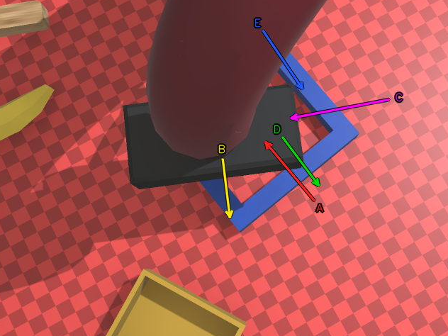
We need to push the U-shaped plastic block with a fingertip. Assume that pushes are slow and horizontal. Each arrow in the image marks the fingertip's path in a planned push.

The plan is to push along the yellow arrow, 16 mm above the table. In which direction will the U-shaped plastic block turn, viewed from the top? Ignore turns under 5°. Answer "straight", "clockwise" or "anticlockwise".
anticlockwise
